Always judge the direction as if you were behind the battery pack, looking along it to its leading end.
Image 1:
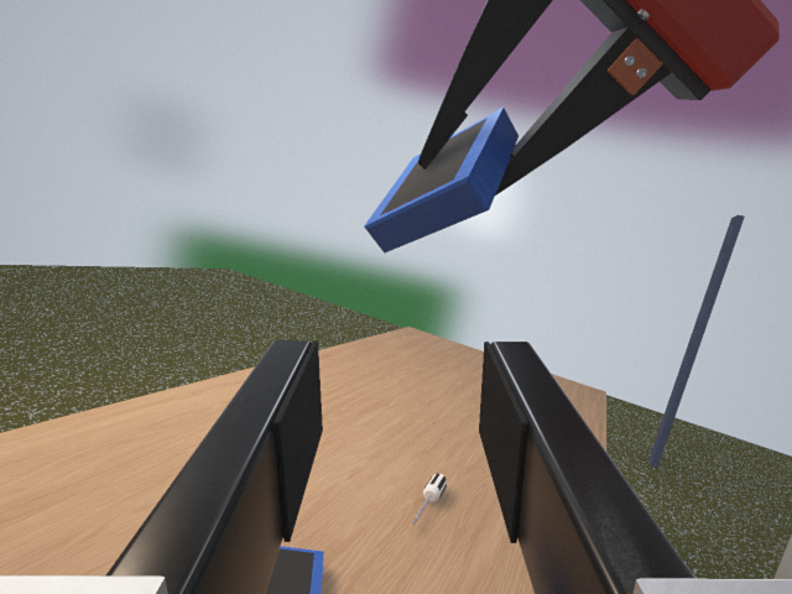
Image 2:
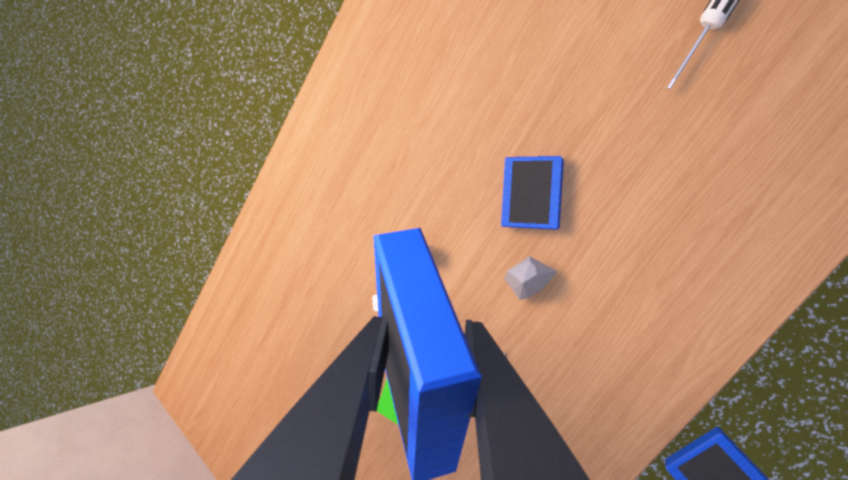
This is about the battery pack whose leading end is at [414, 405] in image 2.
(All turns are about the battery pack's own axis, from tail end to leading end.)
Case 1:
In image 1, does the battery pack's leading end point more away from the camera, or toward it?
Toward
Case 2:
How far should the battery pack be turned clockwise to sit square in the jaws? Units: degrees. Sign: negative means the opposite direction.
+19
